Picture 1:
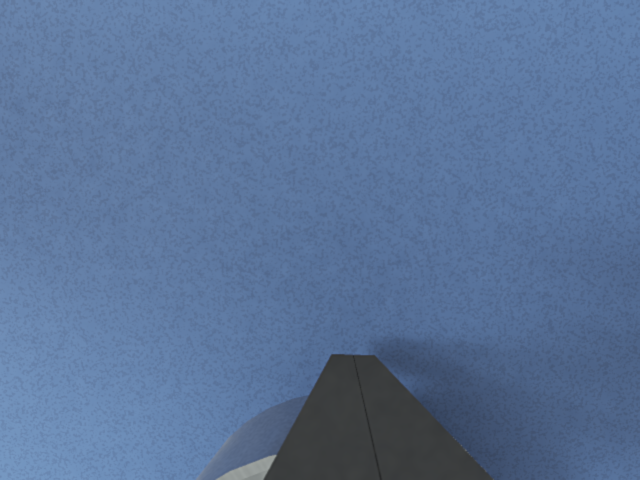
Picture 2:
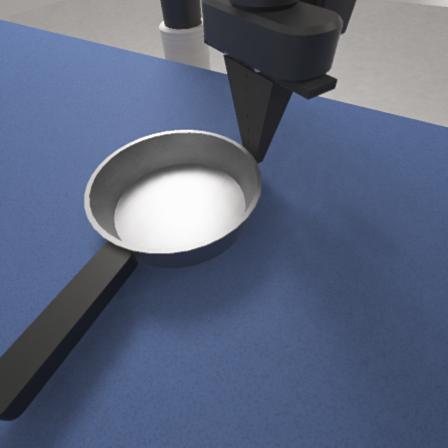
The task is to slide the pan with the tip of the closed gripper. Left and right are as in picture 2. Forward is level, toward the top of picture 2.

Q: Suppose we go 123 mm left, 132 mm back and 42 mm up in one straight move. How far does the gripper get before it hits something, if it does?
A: About 6 mm
